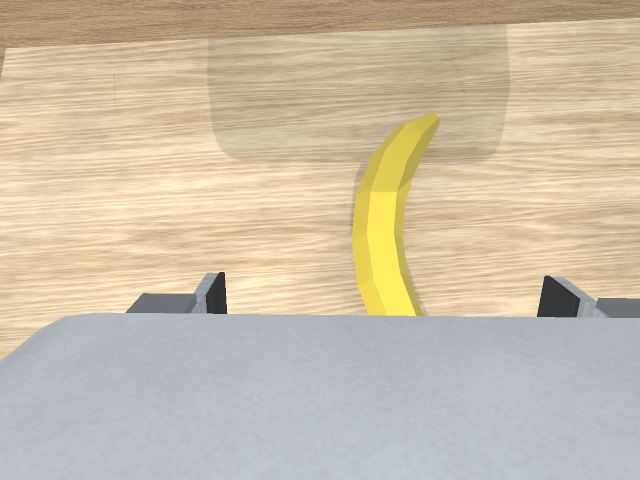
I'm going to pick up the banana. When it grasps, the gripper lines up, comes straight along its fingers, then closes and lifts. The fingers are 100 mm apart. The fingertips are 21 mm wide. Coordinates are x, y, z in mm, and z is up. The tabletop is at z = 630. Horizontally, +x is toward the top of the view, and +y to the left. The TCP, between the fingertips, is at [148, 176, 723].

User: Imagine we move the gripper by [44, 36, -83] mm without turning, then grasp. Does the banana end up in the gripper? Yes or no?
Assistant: No

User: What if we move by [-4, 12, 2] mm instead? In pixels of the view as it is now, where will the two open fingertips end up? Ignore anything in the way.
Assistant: [185, 314] and [503, 317]

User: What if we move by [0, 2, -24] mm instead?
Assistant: [233, 312] and [500, 314]

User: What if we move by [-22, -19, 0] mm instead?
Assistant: [284, 376] and [610, 379]

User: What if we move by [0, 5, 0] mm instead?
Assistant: [211, 302] and [522, 305]

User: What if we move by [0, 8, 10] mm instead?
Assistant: [193, 297] and [527, 301]

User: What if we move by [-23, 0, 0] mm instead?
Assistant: [222, 378] and [549, 381]

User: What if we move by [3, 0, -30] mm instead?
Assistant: [242, 305] and [498, 307]
